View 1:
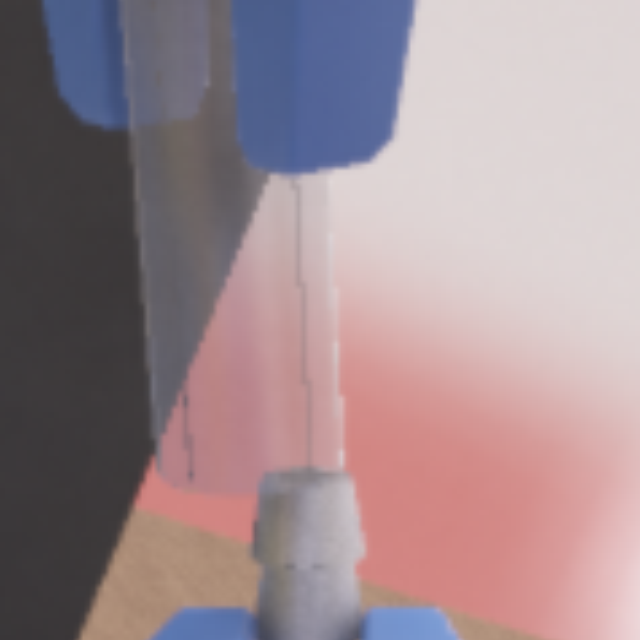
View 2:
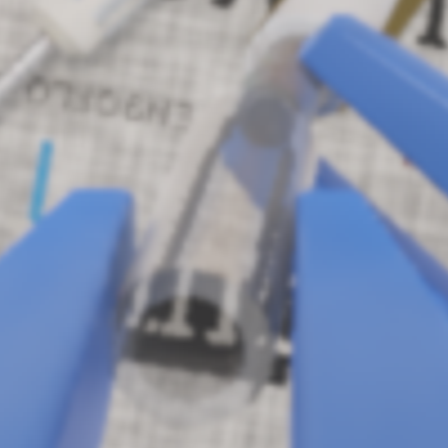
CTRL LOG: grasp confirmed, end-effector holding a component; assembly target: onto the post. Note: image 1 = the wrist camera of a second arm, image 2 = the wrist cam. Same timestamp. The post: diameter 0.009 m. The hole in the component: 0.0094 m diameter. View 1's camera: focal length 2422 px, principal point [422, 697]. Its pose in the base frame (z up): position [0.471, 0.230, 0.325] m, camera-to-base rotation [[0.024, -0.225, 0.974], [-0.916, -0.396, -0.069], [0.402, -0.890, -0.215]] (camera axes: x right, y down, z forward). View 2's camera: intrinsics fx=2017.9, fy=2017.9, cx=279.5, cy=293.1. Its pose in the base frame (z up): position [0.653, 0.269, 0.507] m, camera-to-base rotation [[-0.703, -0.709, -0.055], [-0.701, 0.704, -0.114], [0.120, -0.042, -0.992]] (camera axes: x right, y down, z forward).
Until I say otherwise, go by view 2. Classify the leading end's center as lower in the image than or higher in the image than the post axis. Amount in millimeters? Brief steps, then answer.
Leading end at [251, 153], post at [268, 116]
Gap along the axis ≈ 0.7 mm
Pushed straight on, it lands at [252, 152]
Its miss has a component of 36.5 px toward the bottom of the picture
Scale that way ≈ 9.23 px/mm
Offset = 36.5 / 9.23 = 4.0 mm
Final answer: lower, 4.0 mm
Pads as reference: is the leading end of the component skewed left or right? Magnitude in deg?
right, 4°
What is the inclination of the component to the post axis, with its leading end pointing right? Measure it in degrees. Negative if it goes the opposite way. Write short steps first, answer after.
Leading end at [251, 153]
50 mm back along its center line: [191, 337]
If it were straight, that would be at [163, 290]
The difference has a component of 27.2 px right
At about 11.89 px/mm, that's 27.2 / 11.89 = 2.3 mm
Its rear end leans asin(2.3 / 50) = 3° that way, so its leading end points left
Final answer: -3
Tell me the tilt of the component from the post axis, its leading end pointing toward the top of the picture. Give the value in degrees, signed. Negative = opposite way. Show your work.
Leading end at [251, 153]
50 mm back along its center line: [191, 337]
If it were straight, that would be at [163, 290]
The difference has a component of 47.1 px toward the bottom of the picture
At about 11.49 px/mm, that's 47.1 / 11.49 = 4.1 mm
Its rear end leans asin(4.1 / 50) = 5° that way, so its leading end points toward the top of the picture
Final answer: 5
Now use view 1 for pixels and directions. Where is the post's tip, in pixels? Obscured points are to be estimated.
[306, 476]
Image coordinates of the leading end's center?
[250, 470]
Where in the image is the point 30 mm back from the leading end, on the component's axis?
[224, 62]
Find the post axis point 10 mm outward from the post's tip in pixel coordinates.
[303, 344]
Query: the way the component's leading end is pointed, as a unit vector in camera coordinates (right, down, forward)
[0.04, 0.93, 0.37]
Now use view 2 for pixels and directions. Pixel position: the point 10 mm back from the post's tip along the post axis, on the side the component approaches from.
[255, 136]
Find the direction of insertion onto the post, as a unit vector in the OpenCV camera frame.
[0.13, -0.29, 0.95]
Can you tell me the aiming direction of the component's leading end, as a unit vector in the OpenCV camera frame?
[0.09, -0.37, 0.92]
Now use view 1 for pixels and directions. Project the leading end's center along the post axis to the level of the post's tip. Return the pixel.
[251, 480]
